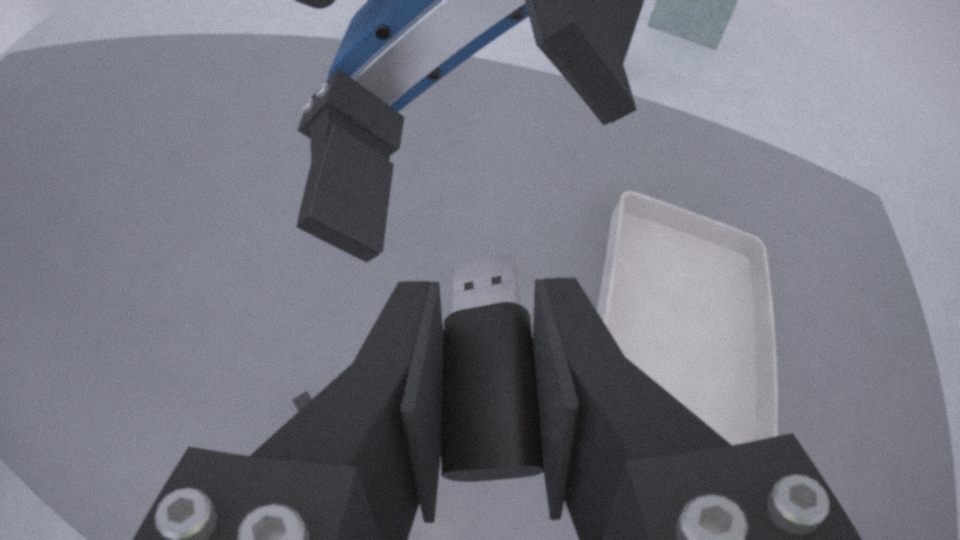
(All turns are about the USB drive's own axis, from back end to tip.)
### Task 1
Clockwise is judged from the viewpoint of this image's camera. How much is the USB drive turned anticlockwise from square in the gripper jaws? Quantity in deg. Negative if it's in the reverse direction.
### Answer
15.8

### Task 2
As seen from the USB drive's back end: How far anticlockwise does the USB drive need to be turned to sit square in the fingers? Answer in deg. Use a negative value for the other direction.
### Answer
-15.8

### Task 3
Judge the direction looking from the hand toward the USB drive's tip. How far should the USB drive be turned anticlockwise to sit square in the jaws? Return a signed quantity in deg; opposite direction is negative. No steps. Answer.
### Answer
-15.8

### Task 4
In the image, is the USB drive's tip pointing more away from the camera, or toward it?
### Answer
away

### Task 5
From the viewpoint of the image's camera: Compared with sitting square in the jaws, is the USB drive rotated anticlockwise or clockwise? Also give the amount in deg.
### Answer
15.8° anticlockwise
